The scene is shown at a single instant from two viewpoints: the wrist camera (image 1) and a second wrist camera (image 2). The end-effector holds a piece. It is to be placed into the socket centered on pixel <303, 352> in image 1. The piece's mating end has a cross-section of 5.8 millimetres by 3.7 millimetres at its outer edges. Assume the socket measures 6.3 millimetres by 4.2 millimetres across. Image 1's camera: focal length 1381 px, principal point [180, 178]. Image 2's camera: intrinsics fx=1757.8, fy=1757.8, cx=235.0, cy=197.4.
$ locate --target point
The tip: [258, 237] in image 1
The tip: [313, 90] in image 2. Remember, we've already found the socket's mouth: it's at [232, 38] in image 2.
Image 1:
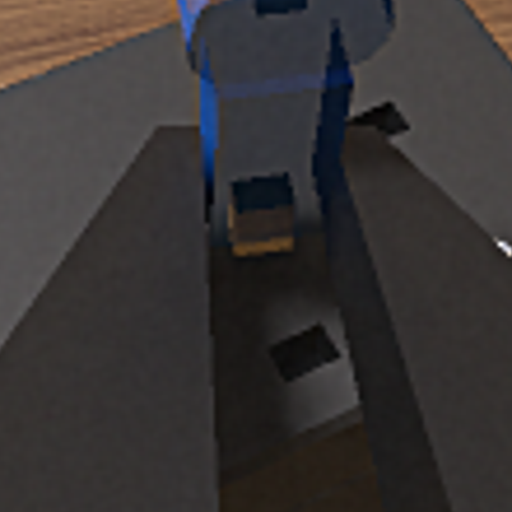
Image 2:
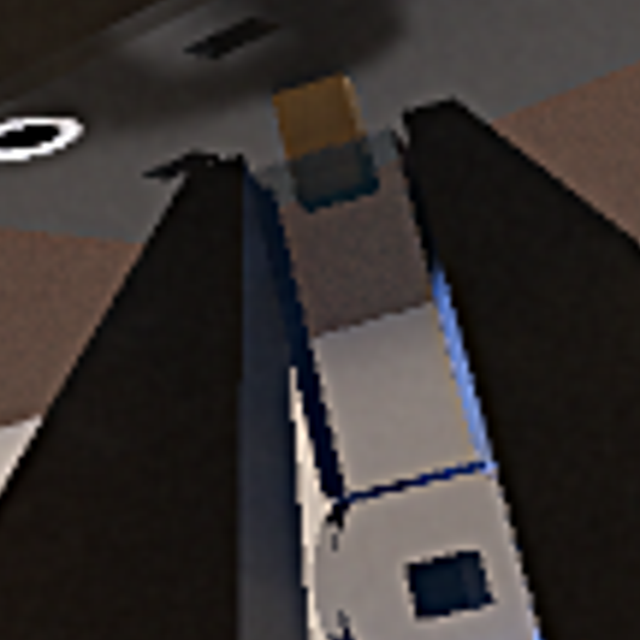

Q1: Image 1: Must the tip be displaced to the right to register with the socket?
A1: yes
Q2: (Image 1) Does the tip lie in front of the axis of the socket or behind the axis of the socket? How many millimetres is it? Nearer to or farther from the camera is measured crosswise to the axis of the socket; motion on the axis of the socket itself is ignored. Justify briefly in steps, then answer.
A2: Image 1: tip at [258, 237], socket at [303, 352]
Image 2: tip at [313, 90], socket at [232, 38]
Let g be the gap along the axis, d the offset away from image 1's camera, and s the offset to the right in image 1
s ≈ -6.1 mm
In image 1 it looks 10.7 mm out along the axis: 0.42 g + 0.9 d + 0.05 s = 10.7
In image 2 it looks 5.3 mm out along the axis: 0.94 g + 0.34 d - 0.03 s = 5.3
Solving: g = 1.2 mm, d = 11.7 mm
Final answer: behind, 11.7 mm
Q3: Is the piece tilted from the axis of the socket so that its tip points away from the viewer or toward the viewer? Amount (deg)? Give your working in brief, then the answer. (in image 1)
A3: If it were straight, the piece would be seen about 30° from end-on
It's seen about 30° from end-on
Its back end leans 30 - 30 = 0°
Final answer: 0°
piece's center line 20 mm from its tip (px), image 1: [269, 129]
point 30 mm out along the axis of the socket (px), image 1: [332, 196]
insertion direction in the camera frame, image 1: [0.00, 0.53, 0.85]
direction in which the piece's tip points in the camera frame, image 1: [0.00, 0.53, 0.85]
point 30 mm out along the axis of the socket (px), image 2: [329, 449]
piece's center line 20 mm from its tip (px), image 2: [374, 337]
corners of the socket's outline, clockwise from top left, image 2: [180, 50], [250, 16], [283, 27], [214, 59]
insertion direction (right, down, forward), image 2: [-0.22, -0.94, 0.26]
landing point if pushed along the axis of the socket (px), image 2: [309, 75]
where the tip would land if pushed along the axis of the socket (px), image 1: [258, 243]
